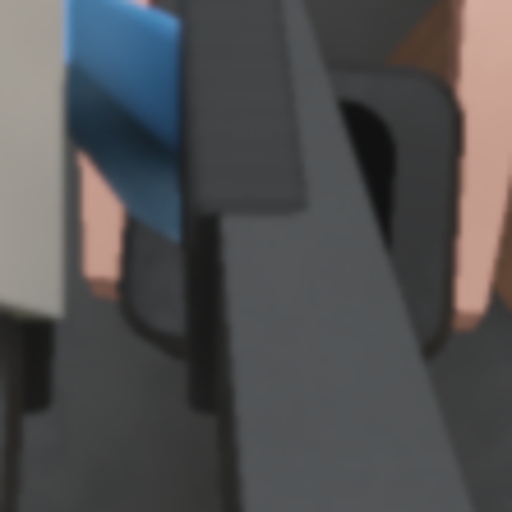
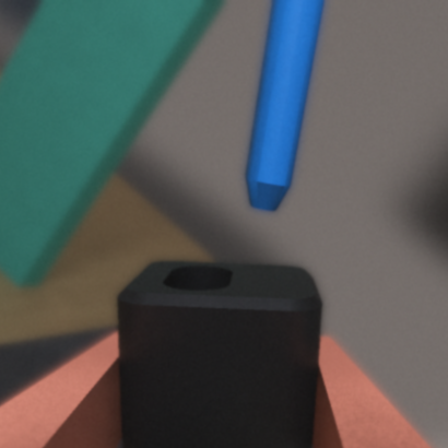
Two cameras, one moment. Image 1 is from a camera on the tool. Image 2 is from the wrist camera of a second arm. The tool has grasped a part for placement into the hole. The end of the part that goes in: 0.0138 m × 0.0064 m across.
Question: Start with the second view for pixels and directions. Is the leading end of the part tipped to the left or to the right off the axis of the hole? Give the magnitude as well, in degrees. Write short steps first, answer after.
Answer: Leading end at (262, 207)
20 mm back along its center line: (286, 62)
If it were straight, that would be at (268, 60)
The difference has a component of 18.3 px to the right
At about 7.2 px/mm, that's 18.3 / 7.2 = 2.5 mm
Its tail end leans asin(2.5 / 20) = 7° that way, so its leading end points to the left
Final answer: left, 7°
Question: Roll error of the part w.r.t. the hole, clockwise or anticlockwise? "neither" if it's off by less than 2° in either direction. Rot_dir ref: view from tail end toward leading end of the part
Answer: anticlockwise
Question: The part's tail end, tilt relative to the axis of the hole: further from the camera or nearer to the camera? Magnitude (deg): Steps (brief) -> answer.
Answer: Leading end at (262, 207)
20 mm back along its center line: (286, 62)
If it were straight, that would be at (268, 60)
The difference has a component of 0.3 px nearer to the camera
At about 1.17 px/mm, that's 0.3 / 1.17 = 0.3 mm
Its tail end leans asin(0.3 / 20) = 1° that way, so its leading end points further from the camera
Final answer: nearer, 1°
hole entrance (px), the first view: (336, 197)
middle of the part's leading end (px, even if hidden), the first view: (229, 180)
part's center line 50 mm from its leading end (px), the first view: (116, 83)
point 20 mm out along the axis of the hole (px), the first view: (347, 172)
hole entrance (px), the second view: (199, 277)
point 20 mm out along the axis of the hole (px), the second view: (200, 140)
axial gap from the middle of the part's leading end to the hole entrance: 10.9 mm
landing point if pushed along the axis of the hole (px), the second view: (259, 279)
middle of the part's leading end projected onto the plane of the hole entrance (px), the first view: (230, 192)
